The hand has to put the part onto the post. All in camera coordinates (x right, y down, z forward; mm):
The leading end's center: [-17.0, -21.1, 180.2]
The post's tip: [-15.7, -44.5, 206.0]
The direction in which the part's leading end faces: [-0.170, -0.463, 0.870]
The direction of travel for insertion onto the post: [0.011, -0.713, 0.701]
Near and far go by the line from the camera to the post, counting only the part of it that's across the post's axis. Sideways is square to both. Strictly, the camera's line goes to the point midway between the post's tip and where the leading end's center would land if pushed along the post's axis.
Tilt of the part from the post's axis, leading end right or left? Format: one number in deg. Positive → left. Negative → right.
8

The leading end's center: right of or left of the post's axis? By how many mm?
1.3 mm left

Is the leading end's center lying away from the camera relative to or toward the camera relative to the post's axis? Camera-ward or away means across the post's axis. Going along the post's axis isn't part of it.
toward

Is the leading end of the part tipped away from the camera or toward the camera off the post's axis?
away
